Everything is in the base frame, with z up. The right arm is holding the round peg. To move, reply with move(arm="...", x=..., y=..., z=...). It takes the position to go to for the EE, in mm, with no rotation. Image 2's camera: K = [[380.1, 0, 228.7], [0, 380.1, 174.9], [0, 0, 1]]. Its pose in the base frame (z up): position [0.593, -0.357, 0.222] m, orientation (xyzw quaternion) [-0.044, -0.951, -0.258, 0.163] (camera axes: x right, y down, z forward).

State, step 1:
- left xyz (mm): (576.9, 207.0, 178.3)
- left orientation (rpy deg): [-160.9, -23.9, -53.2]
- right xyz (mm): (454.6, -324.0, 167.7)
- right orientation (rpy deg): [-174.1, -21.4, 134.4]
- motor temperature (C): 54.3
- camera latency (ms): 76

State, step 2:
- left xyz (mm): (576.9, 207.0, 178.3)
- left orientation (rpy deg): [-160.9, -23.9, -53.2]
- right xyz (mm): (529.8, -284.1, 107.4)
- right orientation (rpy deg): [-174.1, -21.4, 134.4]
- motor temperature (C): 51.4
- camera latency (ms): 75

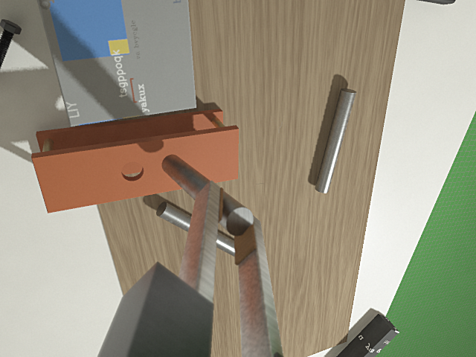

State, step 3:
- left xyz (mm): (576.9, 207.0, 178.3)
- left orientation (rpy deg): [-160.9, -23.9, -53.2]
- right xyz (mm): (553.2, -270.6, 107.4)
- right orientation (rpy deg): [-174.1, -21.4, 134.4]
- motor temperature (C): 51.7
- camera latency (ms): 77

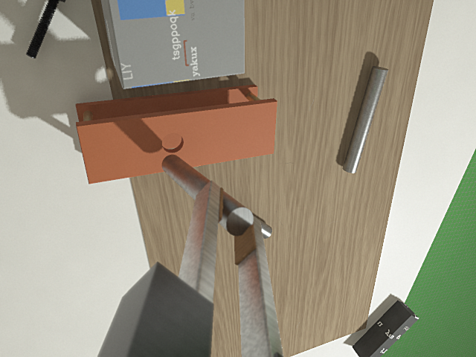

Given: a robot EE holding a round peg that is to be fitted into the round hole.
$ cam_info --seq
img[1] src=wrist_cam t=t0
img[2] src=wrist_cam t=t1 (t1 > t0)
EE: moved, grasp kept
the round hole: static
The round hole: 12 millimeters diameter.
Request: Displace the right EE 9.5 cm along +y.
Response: move(arm="right", x=553.2, y=-175.6, z=107.4)

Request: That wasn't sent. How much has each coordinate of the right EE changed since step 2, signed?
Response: (23.4, 13.5, 0.0)

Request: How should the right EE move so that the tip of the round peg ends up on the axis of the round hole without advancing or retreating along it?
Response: move(arm="right", x=550.1, y=-278.8, z=107.4)
